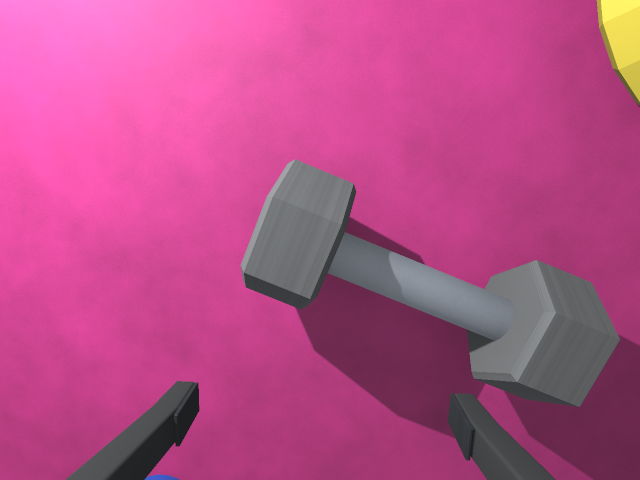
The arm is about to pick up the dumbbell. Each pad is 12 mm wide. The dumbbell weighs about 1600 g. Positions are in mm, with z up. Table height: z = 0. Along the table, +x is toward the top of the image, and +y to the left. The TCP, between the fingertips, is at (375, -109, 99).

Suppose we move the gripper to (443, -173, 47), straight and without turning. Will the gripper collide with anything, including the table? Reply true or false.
true

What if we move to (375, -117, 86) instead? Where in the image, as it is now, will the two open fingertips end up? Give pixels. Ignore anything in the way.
(228, 378) and (458, 388)
